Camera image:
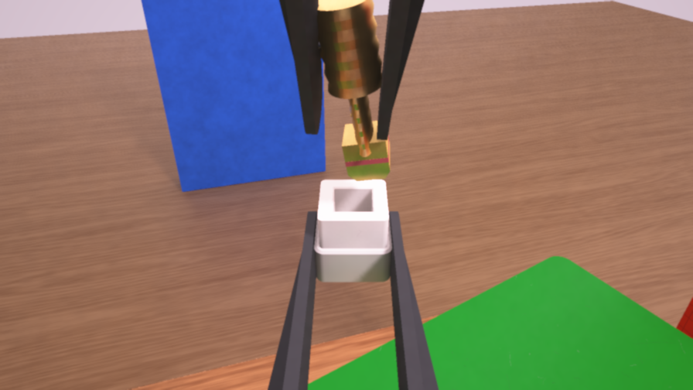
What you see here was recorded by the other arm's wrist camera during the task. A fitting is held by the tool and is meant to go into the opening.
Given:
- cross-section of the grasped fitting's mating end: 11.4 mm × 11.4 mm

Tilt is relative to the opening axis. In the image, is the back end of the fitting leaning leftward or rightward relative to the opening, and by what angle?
Leftward, 10°

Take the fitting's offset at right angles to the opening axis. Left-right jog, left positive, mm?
5 mm

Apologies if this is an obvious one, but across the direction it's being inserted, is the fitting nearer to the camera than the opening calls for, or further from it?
nearer
